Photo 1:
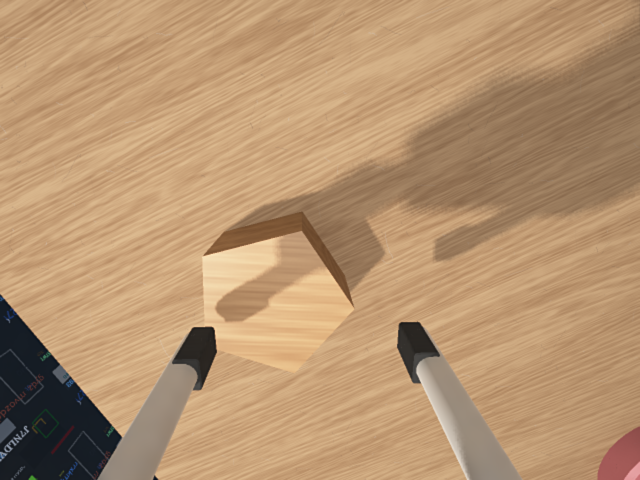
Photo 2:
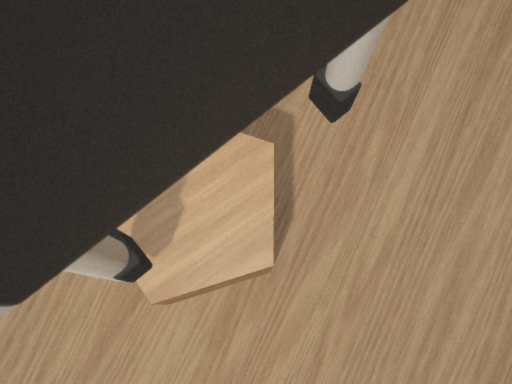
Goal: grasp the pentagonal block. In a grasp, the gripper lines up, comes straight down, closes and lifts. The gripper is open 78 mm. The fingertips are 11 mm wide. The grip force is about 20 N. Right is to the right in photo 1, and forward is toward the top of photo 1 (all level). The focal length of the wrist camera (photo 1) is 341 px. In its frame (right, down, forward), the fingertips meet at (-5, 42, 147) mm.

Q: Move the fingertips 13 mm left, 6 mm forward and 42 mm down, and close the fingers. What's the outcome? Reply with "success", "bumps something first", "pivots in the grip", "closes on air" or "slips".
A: success

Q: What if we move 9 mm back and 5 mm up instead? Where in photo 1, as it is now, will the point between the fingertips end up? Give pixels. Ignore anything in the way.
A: (308, 362)

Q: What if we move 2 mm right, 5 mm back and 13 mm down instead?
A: (310, 331)

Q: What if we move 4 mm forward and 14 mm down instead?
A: (307, 313)

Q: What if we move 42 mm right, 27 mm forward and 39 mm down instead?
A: (386, 248)

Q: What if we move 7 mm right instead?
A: (324, 337)

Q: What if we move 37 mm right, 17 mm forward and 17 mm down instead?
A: (387, 284)
